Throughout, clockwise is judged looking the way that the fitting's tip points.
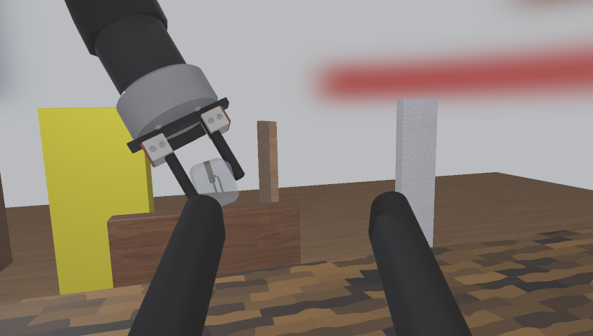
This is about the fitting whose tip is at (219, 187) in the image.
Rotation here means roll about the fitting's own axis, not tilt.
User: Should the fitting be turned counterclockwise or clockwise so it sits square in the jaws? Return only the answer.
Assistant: Clockwise
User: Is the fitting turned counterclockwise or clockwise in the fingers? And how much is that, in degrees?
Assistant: Counterclockwise, 10°
